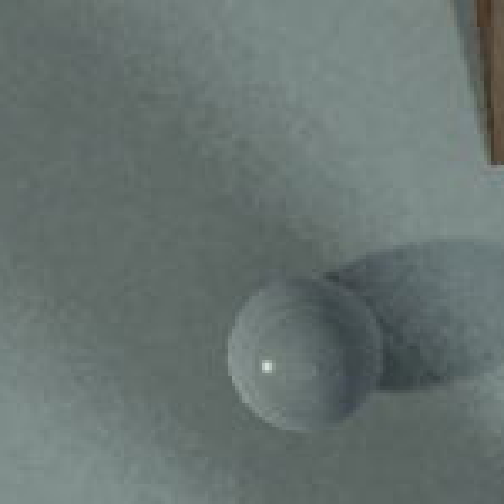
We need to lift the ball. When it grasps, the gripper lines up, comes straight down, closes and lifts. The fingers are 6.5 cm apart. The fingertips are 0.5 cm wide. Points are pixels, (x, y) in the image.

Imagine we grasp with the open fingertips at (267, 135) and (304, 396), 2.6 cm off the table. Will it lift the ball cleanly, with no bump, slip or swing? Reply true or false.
false
